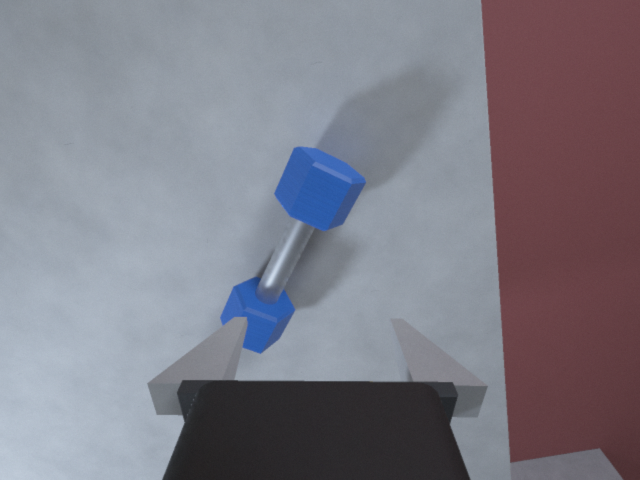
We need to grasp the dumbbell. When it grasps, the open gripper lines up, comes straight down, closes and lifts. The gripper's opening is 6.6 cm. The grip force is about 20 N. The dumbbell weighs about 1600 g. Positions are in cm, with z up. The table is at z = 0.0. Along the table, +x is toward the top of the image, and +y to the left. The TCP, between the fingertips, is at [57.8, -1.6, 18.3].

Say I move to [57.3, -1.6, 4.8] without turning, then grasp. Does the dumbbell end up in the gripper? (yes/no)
no

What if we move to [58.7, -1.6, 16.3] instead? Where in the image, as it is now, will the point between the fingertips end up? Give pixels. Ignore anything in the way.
[318, 282]

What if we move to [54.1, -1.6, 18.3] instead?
[318, 379]

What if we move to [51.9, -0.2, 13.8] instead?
[297, 347]

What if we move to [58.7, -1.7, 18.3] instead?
[320, 305]
